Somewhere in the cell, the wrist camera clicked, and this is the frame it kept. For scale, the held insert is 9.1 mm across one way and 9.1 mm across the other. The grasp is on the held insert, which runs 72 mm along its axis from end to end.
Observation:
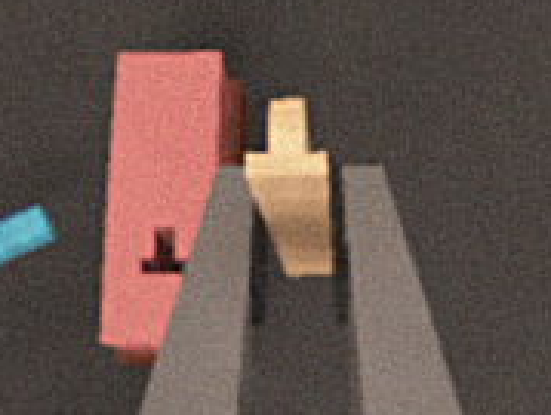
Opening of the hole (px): (164, 250)
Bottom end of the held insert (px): (310, 251)
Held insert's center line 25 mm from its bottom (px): (305, 224)
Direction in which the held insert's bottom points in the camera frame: [0.05, 0.38, 0.92]
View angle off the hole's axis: 15°
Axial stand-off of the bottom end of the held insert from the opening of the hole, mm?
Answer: Hard to tell from nearly end-on: roughly 0 to 13 mm. A look from the side would help.
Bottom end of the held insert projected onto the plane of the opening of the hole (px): (311, 259)
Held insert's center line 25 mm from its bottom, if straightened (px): (308, 224)
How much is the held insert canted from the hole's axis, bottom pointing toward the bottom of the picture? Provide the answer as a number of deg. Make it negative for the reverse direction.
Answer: 0
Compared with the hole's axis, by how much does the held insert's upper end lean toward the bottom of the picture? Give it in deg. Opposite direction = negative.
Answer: 0
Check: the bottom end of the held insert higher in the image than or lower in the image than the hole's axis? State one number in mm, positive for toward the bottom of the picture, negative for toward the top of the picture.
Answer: 2
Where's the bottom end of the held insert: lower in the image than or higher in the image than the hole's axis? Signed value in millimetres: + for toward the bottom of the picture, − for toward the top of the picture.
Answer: 2
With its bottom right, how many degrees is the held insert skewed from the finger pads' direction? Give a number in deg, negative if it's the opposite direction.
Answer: 3
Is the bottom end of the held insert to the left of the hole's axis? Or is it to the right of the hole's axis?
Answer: Right
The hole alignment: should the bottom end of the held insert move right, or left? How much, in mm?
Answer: 31 mm left
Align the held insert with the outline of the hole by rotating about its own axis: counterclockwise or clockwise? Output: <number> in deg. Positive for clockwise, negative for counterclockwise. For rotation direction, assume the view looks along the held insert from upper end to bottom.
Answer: 0
